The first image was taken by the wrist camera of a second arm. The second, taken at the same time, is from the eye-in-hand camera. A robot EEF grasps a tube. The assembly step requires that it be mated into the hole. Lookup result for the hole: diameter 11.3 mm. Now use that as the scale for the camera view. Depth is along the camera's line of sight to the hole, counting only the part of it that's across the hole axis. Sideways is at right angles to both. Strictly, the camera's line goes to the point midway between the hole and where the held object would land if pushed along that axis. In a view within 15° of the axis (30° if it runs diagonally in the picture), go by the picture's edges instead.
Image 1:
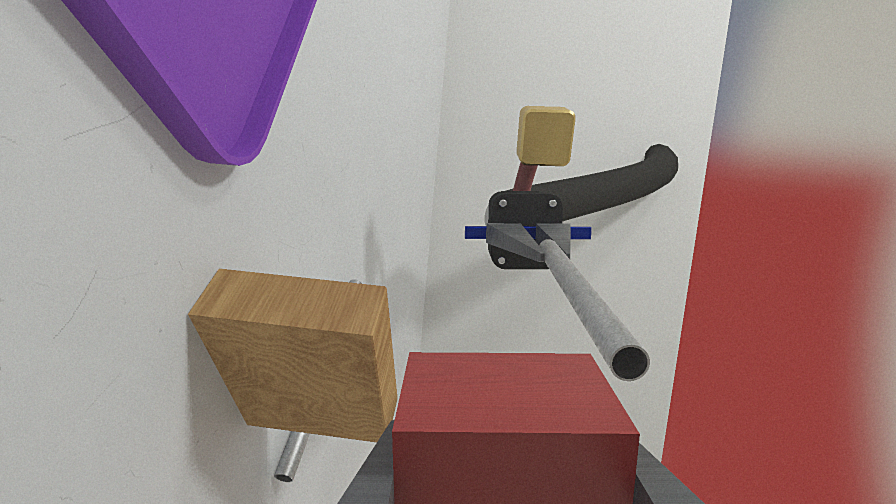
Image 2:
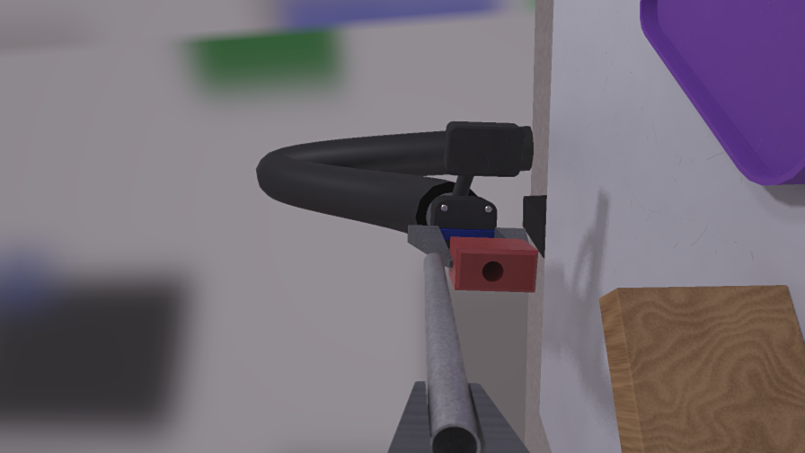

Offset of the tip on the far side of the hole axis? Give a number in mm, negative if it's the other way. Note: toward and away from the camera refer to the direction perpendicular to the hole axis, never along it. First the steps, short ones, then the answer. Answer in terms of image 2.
Image 2: tip at (433, 262), hole at (492, 271)
Image 1: tip at (629, 363), hole at (506, 392)
Let g be the gap along the axis, d the offset away from image 2's camera, and s the offset to the right in image 2
s ≈ -25.0 mm
In image 2 it looks -21.2 mm out along the axis: 0.33 g + 0.93 d + 0.15 s = -21.2
In image 1 it looks 1.9 mm out along the axis: 0.5 g - 0.65 d + 0.57 s = 1.9
Solving: g = 5.4 mm, d = -20.7 mm
So: -20.7

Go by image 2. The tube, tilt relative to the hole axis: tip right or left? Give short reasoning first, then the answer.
Tip at (433, 262)
50 mm back along its center line: (437, 295)
If it were straight, that would be at (441, 293)
The difference has a component of 4.9 px left
At about 2.51 px/mm, that's 4.9 / 2.51 = 2.0 mm
Its tail end leans asin(2.0 / 50) = 2° that way, so its tip points right
So: right
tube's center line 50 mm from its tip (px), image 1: (585, 301)
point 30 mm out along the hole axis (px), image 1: (496, 342)
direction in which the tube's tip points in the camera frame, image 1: [-0.05, 0.22, -0.97]
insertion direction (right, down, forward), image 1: [-0.02, 0.24, -0.97]
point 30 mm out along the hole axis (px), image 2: (506, 289)
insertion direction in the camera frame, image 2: [0.01, -0.16, 0.99]
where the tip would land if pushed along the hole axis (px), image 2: (432, 259)
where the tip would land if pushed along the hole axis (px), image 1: (637, 373)

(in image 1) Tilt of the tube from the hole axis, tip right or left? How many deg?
left, 1°
